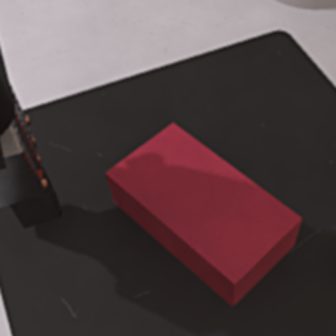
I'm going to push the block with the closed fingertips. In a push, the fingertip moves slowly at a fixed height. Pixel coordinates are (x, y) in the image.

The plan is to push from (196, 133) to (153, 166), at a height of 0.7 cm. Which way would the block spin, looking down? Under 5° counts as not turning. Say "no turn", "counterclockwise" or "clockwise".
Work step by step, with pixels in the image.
In the image, it goes mostly left.
The center of mass is at (201, 209). Projected to the push's height, it's at (201, 217).
The push's line passes above the center of mass.
Pushing left, above the center of mass, turns it counterclockwise.
Answer: counterclockwise
